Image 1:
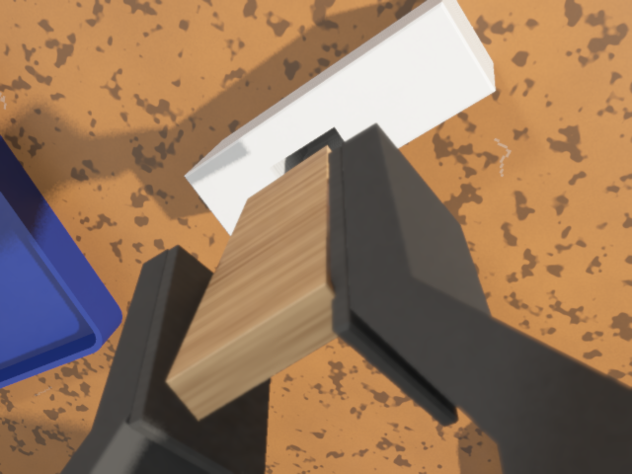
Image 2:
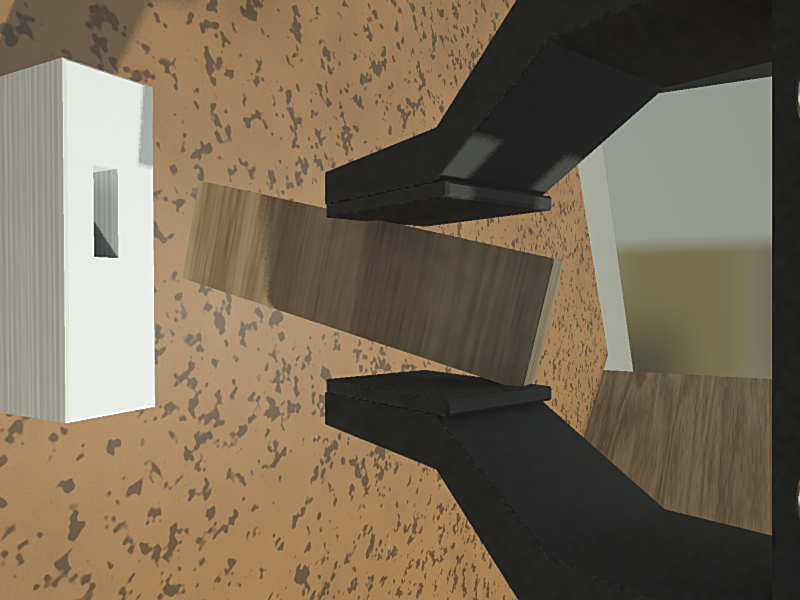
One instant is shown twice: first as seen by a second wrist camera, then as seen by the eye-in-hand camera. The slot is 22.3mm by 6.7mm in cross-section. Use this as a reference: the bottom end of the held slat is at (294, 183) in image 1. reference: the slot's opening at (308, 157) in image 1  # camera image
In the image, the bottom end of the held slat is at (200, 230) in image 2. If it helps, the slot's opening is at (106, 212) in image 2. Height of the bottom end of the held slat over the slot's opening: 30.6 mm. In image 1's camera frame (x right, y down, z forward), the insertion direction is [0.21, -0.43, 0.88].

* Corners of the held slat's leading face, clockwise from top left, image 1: (247, 198), (327, 145), (342, 167), (263, 219)
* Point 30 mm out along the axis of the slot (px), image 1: (279, 201)
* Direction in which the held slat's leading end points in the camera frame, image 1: [0.02, -0.31, 0.95]
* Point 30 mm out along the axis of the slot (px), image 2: (192, 202)
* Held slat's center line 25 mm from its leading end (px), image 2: (285, 254)
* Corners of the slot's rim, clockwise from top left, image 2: (93, 164), (117, 168), (118, 258), (93, 257)
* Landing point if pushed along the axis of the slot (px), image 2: (112, 237)
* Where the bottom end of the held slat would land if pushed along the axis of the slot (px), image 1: (322, 141)
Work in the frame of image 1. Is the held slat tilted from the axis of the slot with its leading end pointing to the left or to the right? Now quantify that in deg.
11° left
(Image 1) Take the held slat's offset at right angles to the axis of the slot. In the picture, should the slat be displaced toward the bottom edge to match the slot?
Yes
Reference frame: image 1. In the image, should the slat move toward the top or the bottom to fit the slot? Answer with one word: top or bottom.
bottom
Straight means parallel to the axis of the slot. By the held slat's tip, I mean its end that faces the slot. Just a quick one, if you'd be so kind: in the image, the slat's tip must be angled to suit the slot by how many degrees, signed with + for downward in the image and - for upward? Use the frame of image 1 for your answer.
-8°
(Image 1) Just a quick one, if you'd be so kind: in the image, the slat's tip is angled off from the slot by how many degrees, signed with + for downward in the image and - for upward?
+8°
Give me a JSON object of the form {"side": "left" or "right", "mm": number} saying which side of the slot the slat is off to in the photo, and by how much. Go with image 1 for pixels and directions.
{"side": "right", "mm": 4}
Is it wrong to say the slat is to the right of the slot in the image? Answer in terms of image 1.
No
